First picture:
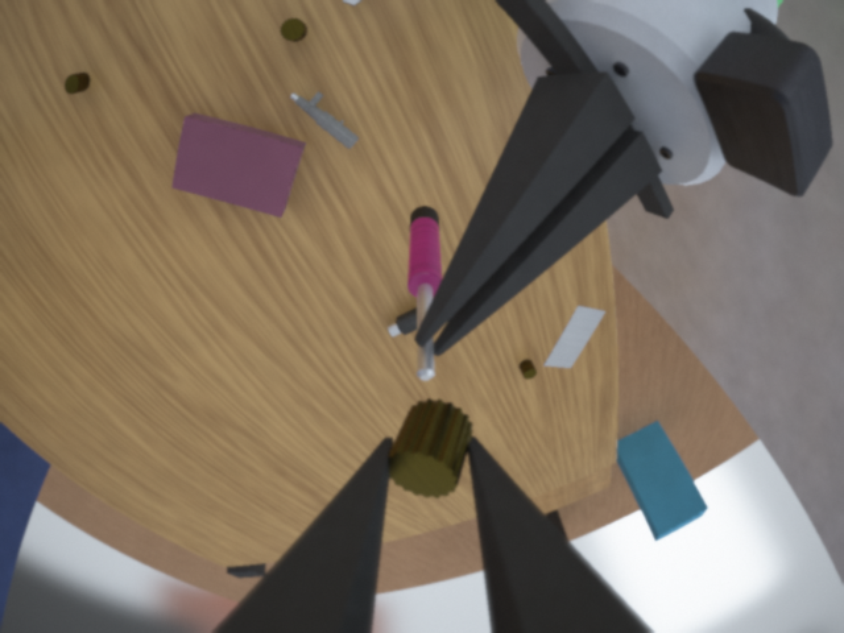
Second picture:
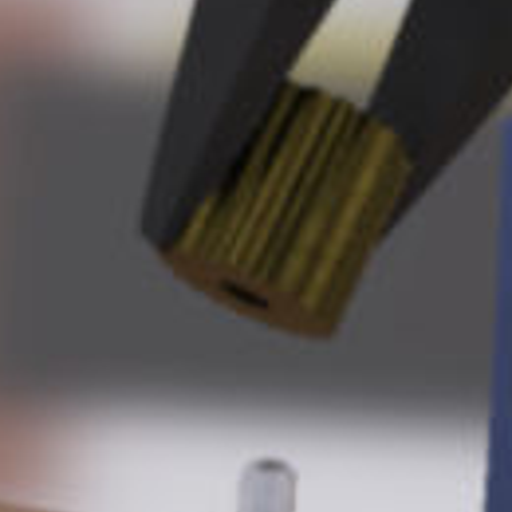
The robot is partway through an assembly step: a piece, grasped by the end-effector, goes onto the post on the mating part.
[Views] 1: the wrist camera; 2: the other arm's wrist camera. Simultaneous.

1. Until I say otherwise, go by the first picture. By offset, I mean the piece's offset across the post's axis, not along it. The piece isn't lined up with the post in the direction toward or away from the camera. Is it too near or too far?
Too far
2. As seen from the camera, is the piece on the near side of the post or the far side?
far
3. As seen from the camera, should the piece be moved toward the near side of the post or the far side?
near
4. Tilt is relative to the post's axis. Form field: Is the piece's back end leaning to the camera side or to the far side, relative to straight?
The back end leans 14° to the camera side.
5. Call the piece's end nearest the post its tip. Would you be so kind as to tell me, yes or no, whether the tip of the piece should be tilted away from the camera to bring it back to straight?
No
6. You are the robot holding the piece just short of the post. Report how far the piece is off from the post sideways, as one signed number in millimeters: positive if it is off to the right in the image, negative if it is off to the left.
+4 mm
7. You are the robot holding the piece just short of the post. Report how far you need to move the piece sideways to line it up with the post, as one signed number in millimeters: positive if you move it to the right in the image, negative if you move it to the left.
-4 mm
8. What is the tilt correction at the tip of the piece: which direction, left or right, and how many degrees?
Left, 16°
